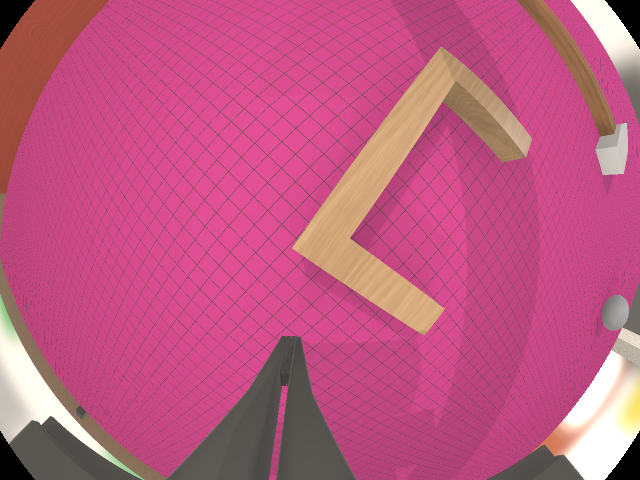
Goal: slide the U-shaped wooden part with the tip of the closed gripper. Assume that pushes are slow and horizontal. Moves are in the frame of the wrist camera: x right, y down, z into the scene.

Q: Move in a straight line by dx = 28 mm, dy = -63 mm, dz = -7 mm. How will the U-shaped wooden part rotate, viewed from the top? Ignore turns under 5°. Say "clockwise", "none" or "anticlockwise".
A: clockwise
